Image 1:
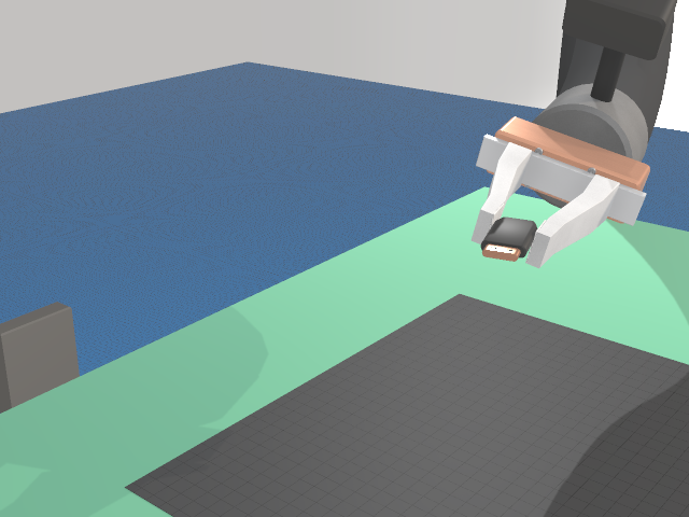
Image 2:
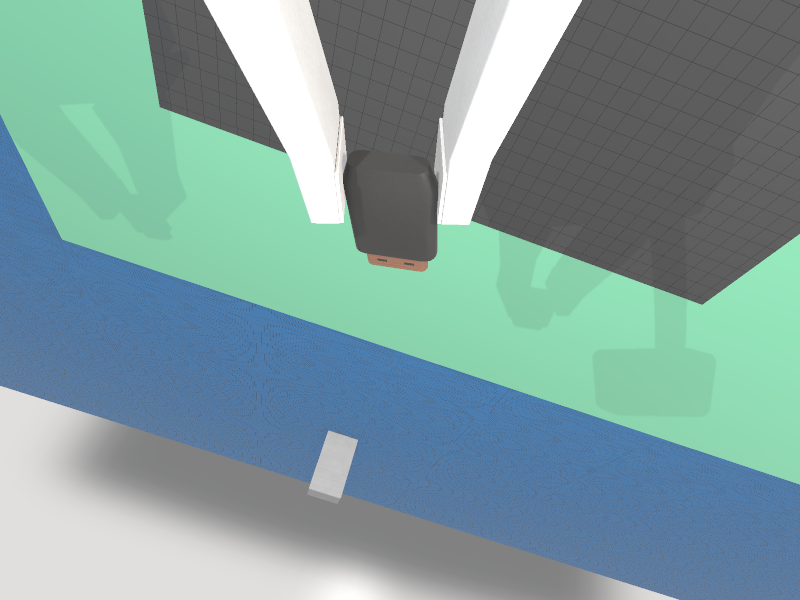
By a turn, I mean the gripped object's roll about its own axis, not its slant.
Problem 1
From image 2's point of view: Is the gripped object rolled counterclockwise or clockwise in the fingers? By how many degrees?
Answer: 13° clockwise

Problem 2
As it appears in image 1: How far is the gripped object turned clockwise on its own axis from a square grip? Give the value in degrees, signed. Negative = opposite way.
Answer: -13
